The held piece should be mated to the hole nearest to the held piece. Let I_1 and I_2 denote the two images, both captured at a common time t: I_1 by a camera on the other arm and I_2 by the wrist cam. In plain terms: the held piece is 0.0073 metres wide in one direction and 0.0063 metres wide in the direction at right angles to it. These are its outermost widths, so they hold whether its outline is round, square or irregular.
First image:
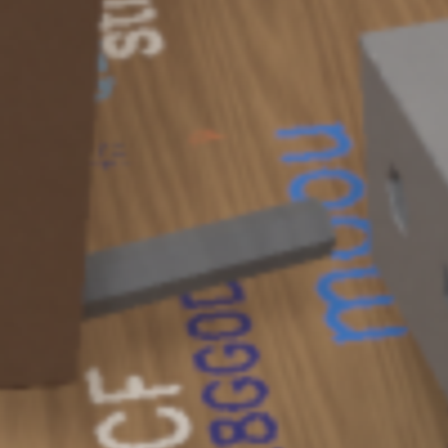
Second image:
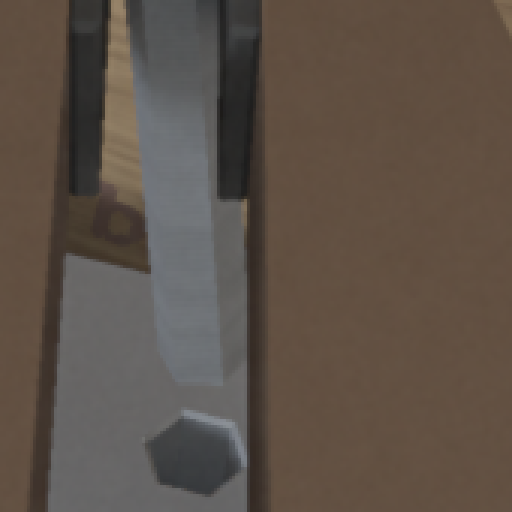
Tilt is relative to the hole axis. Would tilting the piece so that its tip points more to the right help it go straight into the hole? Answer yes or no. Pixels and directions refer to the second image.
no

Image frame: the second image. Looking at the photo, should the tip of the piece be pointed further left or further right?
It should be pointed further left.

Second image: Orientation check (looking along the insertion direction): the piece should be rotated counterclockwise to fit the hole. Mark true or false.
False

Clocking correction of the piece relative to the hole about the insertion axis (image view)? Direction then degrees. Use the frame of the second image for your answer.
CW 8 deg

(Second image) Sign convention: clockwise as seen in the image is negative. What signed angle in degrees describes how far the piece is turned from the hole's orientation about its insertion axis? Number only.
8

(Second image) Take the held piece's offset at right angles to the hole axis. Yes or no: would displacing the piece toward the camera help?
Yes

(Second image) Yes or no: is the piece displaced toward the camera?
No

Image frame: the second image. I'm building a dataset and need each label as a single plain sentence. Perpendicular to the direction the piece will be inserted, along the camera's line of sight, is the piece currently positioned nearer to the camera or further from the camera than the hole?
It is positioned further from the camera.
